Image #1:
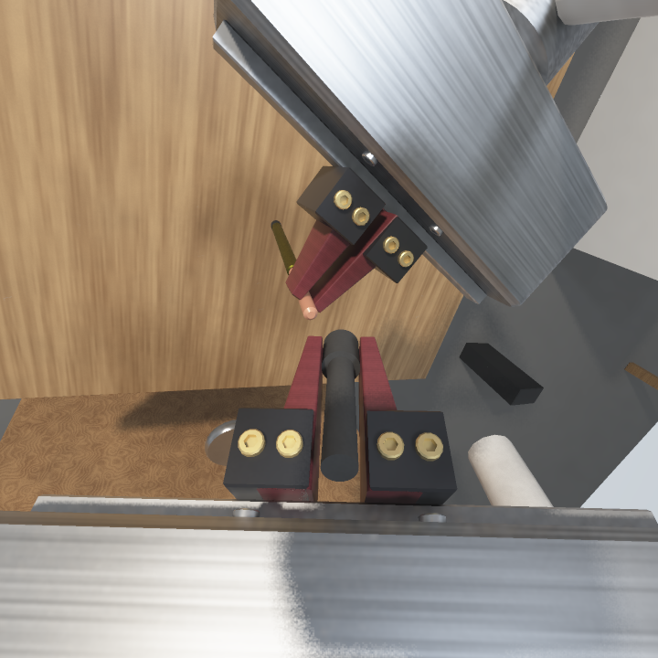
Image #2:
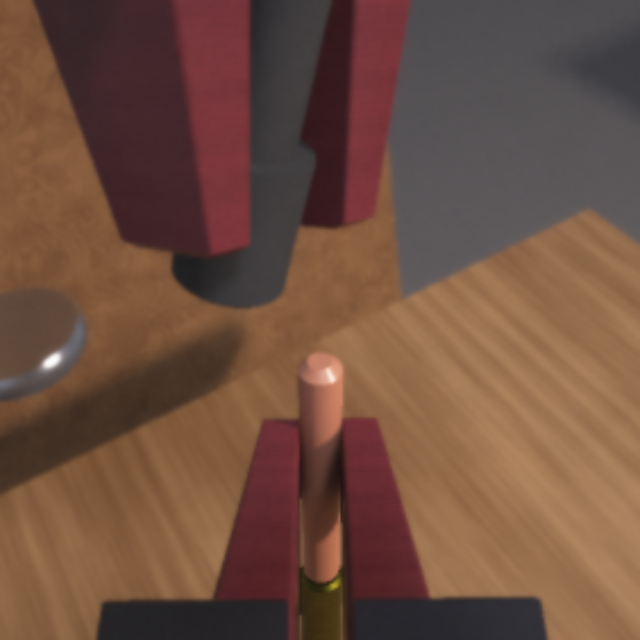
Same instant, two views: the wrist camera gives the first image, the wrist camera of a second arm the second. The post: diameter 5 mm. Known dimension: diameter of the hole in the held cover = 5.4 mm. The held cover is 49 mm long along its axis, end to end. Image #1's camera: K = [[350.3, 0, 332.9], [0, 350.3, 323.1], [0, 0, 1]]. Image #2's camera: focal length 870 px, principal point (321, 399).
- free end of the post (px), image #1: (311, 315)
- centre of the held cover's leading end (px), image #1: (341, 344)
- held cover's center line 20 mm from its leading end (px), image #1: (340, 380)
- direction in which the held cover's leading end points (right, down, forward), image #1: [0.03, -0.43, 0.90]
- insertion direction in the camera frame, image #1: [-0.23, -0.48, 0.85]
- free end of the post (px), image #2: (319, 361)
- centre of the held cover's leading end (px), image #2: (228, 277)
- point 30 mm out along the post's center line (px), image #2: (318, 102)
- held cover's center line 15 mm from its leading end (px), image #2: (256, 132)
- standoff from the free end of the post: 12.4 mm
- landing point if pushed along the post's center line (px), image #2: (237, 368)
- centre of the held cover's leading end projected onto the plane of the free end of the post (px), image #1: (332, 325)
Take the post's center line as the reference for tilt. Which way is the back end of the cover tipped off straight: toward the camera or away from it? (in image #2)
The back end is tipped away from the camera.
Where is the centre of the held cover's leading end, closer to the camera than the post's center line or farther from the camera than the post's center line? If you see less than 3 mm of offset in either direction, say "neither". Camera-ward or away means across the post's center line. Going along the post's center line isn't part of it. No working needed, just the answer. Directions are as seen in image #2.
neither
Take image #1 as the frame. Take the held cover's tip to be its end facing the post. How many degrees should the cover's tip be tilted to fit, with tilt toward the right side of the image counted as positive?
-13°
